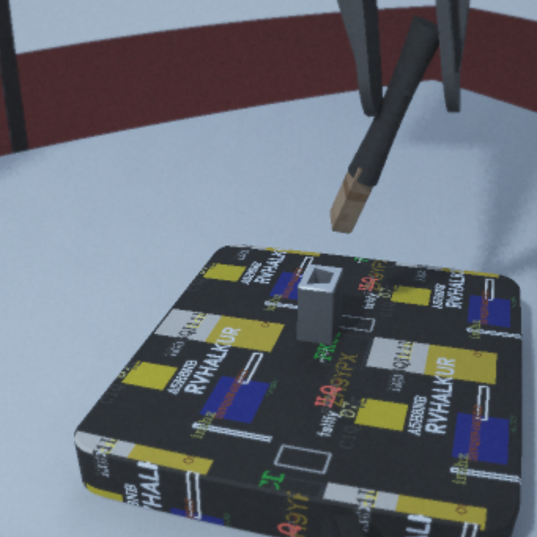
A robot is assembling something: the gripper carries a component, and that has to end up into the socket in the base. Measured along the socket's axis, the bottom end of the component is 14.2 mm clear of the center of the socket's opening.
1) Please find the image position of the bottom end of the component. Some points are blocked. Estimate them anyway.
(339, 226)

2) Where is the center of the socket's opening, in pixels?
(321, 276)

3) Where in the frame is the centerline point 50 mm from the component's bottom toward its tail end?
(424, 35)

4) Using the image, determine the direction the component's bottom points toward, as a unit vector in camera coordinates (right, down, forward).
[-0.28, 0.77, 0.57]

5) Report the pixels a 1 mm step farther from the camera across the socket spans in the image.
1.9

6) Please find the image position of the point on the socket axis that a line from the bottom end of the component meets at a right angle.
(322, 224)

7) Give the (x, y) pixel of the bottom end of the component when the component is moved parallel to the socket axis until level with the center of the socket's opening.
(337, 278)

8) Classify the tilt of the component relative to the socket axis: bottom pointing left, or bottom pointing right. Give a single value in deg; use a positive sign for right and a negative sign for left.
-21

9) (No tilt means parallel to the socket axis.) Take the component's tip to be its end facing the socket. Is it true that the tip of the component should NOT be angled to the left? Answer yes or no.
yes

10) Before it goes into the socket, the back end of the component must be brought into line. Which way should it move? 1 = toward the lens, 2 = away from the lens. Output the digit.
2

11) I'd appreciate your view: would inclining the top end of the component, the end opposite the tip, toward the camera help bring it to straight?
No

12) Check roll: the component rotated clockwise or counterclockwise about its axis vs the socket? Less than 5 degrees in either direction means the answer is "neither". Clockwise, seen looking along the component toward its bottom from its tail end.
Counterclockwise

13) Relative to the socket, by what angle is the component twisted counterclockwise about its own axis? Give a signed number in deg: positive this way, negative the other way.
16
